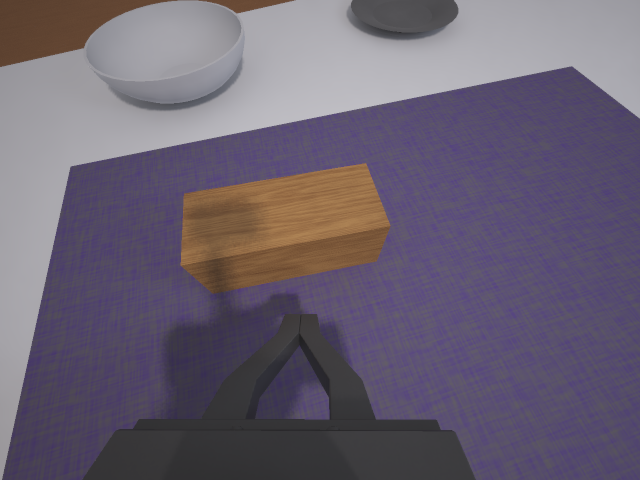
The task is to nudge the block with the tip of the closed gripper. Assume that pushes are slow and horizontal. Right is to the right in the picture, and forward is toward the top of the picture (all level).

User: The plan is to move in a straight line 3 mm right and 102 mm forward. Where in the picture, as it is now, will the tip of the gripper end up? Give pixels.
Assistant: [309, 189]

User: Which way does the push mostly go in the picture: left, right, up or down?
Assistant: up

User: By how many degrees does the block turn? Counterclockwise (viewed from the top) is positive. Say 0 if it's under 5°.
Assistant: 34

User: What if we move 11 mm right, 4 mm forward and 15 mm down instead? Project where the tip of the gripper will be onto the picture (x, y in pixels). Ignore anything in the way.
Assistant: [320, 318]

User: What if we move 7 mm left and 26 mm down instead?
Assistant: [294, 329]

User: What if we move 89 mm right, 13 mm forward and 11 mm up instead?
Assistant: [450, 293]

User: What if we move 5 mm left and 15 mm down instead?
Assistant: [294, 325]

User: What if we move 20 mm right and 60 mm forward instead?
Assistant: [331, 235]

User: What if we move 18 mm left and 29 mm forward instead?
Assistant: [276, 276]

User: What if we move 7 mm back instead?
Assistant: [300, 332]

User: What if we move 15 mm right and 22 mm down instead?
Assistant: [325, 327]
